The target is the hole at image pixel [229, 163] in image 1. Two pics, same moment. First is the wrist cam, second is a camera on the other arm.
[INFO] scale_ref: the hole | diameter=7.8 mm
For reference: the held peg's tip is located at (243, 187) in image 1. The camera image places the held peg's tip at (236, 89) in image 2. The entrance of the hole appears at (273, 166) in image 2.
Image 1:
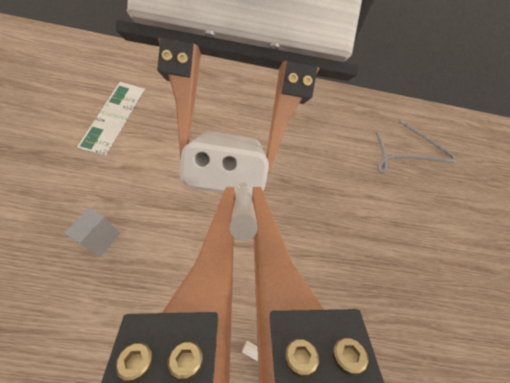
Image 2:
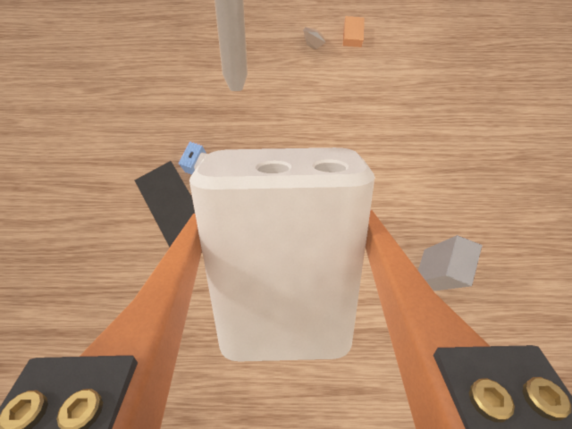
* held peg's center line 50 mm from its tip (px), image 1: (243, 208)
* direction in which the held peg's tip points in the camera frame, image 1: [-0.04, -0.13, 0.99]
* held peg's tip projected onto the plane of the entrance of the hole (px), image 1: (243, 178)

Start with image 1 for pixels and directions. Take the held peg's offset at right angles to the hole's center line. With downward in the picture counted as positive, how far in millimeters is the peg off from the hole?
+8 mm
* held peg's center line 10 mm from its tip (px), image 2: (232, 42)
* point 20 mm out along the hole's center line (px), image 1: (227, 173)
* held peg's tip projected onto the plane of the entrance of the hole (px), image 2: (242, 158)

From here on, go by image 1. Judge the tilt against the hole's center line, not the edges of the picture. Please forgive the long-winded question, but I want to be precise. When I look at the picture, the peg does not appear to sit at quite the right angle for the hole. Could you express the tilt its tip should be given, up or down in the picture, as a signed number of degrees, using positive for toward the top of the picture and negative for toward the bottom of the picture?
+10°

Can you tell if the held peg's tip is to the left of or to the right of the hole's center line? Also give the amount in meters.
right, 0.007 m

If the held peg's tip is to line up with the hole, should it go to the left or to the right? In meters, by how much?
left, 0.007 m

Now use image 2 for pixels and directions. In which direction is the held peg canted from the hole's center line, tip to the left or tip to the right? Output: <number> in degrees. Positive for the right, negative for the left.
-1

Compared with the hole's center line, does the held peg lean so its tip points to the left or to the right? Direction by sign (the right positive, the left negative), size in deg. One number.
-1
